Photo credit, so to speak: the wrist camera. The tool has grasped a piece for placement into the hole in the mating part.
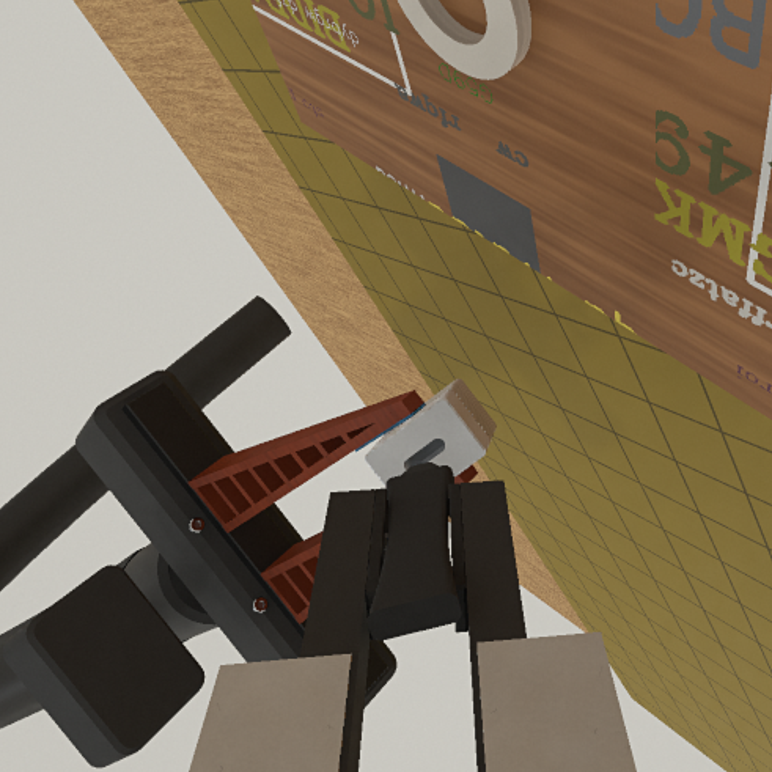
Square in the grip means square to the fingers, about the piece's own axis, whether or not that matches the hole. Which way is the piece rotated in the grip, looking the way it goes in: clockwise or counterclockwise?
counterclockwise

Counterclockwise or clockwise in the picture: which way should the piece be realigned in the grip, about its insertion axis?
clockwise

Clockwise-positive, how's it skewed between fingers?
-10°

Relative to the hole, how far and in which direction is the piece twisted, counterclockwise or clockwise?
It's twisted 25° clockwise.

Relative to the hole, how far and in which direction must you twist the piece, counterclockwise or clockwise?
Twist it 25° counterclockwise.

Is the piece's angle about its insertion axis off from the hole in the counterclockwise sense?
No.

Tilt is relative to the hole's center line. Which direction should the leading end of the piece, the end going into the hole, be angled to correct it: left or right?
right

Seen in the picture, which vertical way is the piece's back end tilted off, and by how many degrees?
Down, 6°

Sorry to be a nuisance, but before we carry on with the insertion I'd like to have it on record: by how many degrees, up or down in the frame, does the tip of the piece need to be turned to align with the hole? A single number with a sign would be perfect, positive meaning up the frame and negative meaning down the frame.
-6°

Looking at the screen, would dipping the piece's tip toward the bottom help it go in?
Yes
